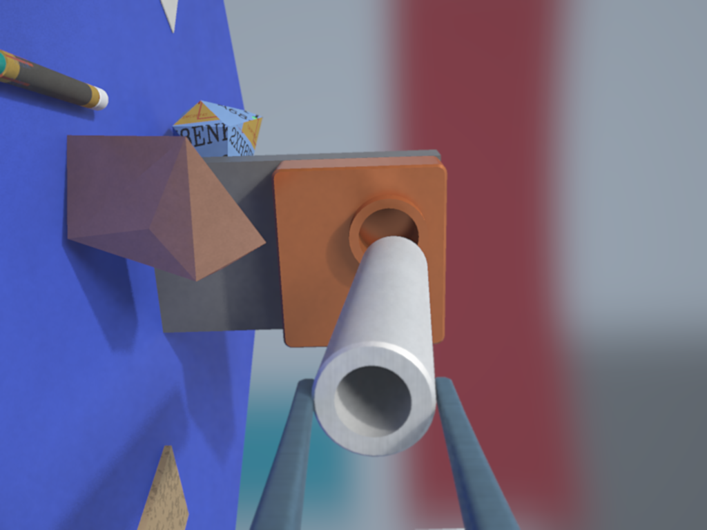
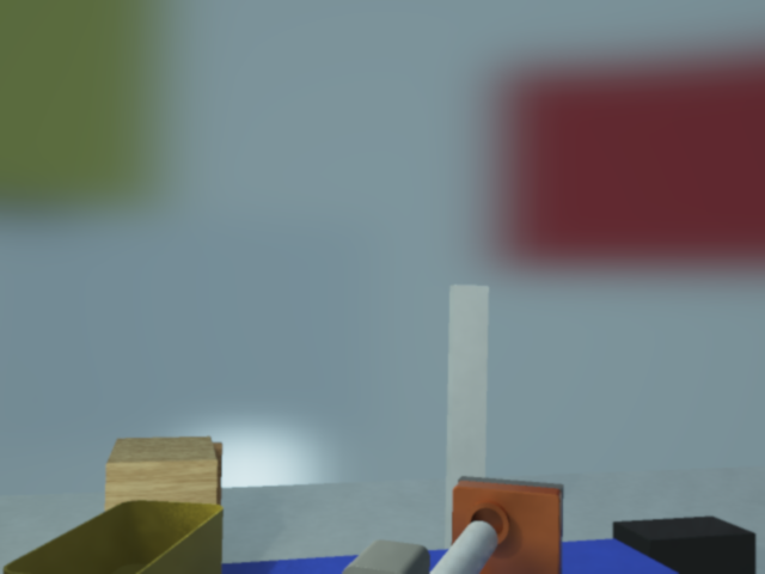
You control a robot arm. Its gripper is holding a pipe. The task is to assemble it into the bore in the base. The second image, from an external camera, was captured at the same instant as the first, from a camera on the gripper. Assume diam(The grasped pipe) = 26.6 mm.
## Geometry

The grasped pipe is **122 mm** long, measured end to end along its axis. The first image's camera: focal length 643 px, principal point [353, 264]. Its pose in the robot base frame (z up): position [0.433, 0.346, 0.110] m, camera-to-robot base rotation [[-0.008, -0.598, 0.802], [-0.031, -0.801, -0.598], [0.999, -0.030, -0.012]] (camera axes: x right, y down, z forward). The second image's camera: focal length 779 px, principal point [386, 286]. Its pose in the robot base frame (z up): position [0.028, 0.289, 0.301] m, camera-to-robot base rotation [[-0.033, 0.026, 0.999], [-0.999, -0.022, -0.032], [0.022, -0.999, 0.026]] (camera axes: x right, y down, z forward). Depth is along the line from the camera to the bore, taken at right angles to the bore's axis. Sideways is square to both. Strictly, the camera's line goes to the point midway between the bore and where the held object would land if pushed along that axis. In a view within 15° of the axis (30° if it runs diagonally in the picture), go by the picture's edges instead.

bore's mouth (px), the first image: [388, 237]
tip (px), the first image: [393, 269]
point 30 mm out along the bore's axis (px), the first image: [392, 258]
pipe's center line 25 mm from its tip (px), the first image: [391, 285]
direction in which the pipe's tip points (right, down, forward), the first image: [0.10, -0.22, 0.97]
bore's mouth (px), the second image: [486, 524]
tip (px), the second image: [481, 538]
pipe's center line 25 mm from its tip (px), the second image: [472, 550]
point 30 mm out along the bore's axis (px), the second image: [480, 534]
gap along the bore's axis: 39 mm
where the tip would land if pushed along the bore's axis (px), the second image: [488, 524]
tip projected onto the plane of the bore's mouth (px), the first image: [388, 241]
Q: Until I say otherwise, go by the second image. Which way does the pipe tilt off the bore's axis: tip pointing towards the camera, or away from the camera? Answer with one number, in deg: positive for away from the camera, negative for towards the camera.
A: -7
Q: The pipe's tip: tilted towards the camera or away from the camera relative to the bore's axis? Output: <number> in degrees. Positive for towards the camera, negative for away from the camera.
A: 7
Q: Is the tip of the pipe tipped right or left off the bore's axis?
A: right
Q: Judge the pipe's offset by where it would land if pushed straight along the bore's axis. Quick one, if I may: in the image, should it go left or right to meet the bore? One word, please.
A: left
